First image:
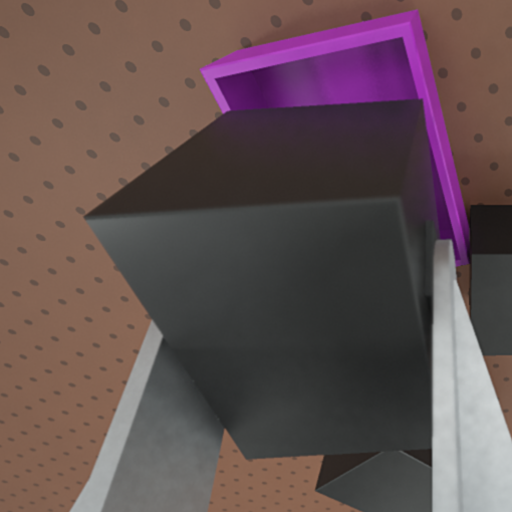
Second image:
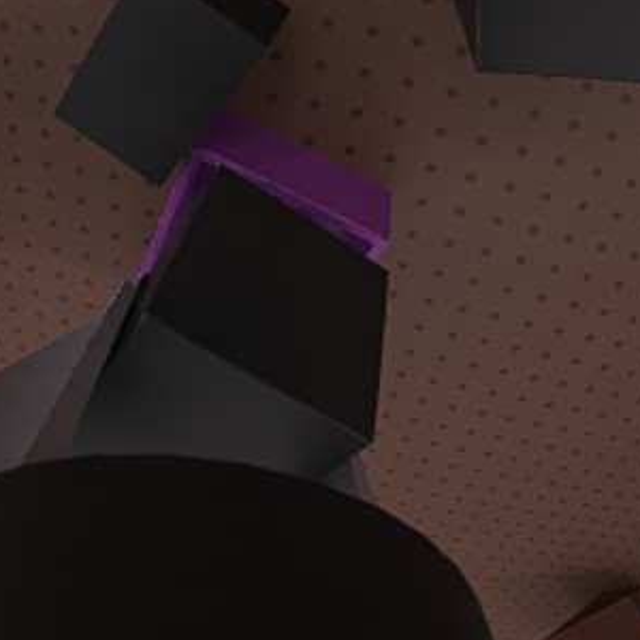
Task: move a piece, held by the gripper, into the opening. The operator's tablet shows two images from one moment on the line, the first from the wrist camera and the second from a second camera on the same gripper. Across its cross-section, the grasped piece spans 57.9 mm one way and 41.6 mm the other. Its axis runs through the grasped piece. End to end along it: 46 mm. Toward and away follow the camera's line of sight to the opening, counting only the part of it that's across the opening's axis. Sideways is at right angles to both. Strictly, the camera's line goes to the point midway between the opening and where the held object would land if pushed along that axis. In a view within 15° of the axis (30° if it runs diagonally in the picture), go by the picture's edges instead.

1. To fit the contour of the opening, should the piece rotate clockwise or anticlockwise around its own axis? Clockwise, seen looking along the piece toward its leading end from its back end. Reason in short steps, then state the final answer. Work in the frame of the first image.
Across its leading end, its midline runs from (273, 227) to (437, 217)
Matched to the opening, that would run from (277, 237) to (435, 207)
So it's rolled about 8° clockwise
So: Anticlockwise
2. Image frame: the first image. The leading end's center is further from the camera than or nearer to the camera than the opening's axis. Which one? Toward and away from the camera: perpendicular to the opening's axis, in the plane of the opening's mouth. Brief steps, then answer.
The first image: leading end at (355, 222), opening at (354, 181)
The second image: leading end at (238, 300), opening at (237, 290)
Let g be the gap along the axis, d the offset away from the first image's camera, and s the offset to the right in the first image
s ≈ 3.9 mm
In the first image it looks 9.2 mm out along the axis: 0.47 g + 0.88 d - 0.03 s = 9.2
In the second image it looks 1.9 mm out along the axis: 0.66 g - 0.52 d - 0.54 s = 1.9
Solving: g = 10.1 mm, d = 5.2 mm
So: Further
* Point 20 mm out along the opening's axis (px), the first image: (337, 220)
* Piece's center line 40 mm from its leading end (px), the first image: (313, 334)
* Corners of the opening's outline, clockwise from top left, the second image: (198, 157), (374, 244), (267, 392), (126, 328)
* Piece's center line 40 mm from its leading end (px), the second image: (191, 435)
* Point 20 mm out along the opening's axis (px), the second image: (217, 346)
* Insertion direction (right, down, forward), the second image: [0.22, -0.63, 0.74]
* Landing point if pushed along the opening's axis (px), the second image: (248, 273)
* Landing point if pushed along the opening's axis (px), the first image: (362, 203)
